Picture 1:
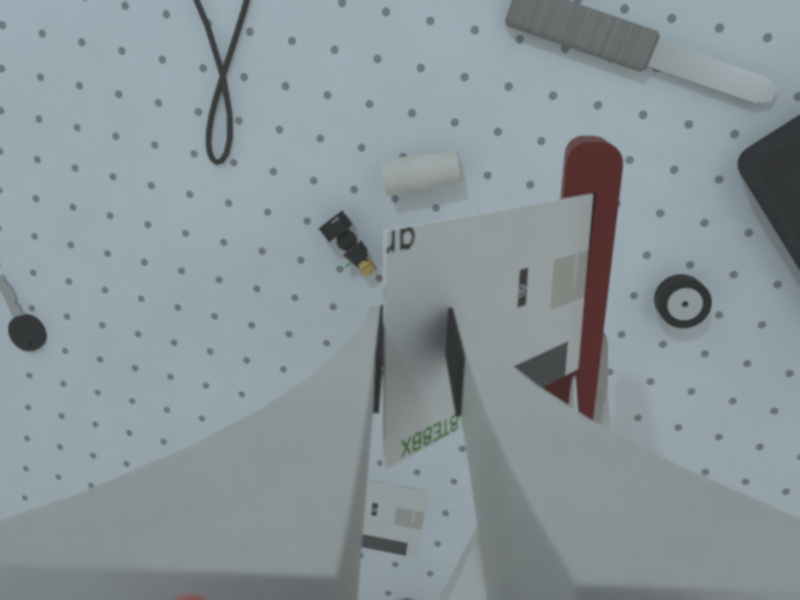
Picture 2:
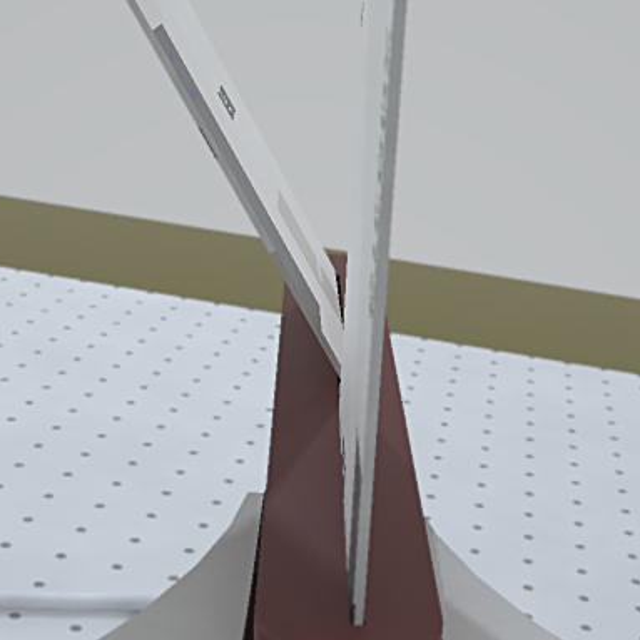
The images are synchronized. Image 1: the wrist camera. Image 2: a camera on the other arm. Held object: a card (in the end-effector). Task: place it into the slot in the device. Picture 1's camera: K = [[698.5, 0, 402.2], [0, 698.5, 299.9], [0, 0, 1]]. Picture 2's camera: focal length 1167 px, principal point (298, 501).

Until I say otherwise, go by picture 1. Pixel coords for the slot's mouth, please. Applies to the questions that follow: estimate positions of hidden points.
(584, 283)

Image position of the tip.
(584, 284)

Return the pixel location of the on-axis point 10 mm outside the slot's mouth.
(585, 292)

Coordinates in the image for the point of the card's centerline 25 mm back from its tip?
(539, 300)

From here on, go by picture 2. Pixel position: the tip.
(339, 320)

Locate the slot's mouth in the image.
(339, 323)

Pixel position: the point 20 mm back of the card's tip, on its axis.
(273, 200)

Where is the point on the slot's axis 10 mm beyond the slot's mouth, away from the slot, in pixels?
(342, 256)

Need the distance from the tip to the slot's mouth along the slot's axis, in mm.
0

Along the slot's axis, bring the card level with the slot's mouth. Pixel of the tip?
(339, 323)

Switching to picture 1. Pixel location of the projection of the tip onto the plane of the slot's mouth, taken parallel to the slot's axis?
(584, 283)

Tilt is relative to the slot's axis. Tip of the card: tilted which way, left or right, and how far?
31° to the right

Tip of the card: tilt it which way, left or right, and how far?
31° to the left

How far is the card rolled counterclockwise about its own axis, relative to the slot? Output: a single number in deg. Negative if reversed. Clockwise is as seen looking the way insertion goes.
1

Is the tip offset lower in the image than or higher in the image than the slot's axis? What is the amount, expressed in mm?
0 mm

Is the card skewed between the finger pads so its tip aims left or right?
right

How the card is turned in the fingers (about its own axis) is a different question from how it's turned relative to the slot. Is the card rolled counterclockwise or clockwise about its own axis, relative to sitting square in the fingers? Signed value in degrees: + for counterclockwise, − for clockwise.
2
